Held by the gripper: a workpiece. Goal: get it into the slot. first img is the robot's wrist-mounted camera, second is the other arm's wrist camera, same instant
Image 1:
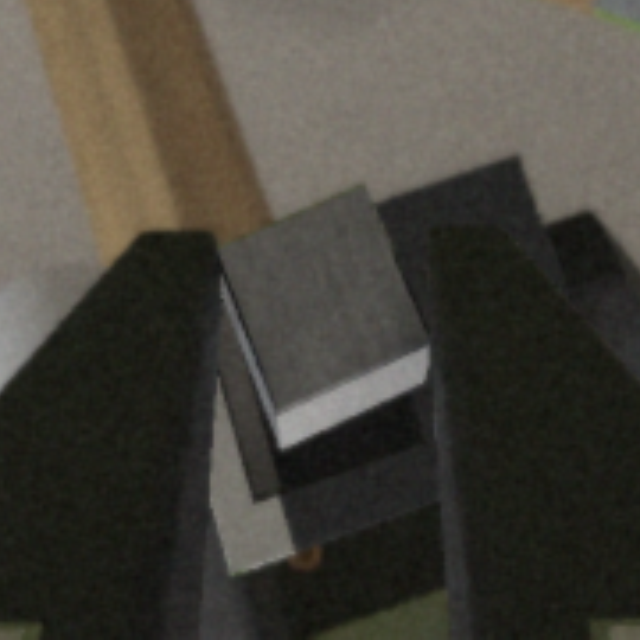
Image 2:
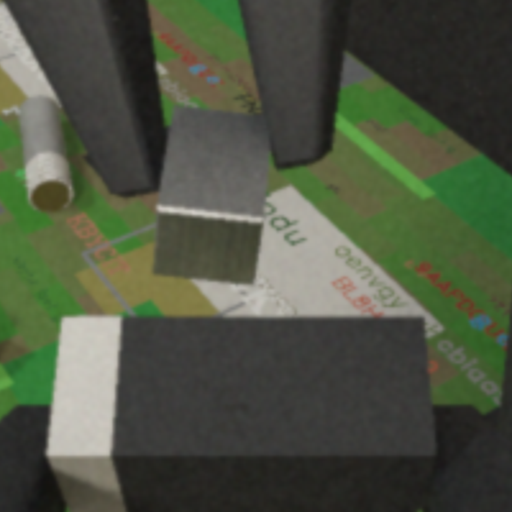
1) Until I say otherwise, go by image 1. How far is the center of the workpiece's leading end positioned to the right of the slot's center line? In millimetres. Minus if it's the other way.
0.8

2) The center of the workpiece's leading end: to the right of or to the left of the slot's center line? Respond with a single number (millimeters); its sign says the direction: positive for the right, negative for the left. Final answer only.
0.8

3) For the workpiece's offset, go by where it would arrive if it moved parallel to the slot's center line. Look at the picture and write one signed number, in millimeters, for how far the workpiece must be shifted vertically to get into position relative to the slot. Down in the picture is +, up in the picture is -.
+4.4 mm

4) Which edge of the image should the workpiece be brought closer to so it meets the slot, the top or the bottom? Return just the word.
bottom

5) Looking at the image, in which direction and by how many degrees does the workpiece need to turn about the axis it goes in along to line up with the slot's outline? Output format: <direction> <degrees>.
clockwise 5

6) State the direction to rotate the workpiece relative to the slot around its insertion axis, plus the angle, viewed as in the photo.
clockwise, 5°

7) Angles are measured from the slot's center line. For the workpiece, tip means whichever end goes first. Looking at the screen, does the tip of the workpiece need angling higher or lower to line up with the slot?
Higher

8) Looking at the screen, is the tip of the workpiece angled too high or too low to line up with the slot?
Too low

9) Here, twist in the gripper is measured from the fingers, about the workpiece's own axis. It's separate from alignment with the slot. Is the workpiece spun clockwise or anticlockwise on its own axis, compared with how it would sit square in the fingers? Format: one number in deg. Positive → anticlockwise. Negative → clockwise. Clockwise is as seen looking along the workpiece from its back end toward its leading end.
23
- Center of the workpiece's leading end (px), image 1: x=321, y=340
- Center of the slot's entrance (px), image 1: x=312, y=378
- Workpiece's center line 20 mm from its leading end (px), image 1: x=321, y=294
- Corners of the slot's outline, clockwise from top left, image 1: x=200, y=316, x=368, y=258, x=426, y=442, x=253, y=504
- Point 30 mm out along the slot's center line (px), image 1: x=313, y=399
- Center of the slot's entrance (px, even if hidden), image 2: x=184, y=365
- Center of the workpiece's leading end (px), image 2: x=206, y=249
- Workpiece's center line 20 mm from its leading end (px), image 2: x=219, y=144
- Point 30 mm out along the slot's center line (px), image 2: x=193, y=159
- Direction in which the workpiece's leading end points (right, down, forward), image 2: [-0.06, 0.61, -0.79]
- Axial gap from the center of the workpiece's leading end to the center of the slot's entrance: 18.1 mm
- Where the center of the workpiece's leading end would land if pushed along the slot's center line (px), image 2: x=202, y=377
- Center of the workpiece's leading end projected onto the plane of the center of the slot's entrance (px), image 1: x=319, y=333
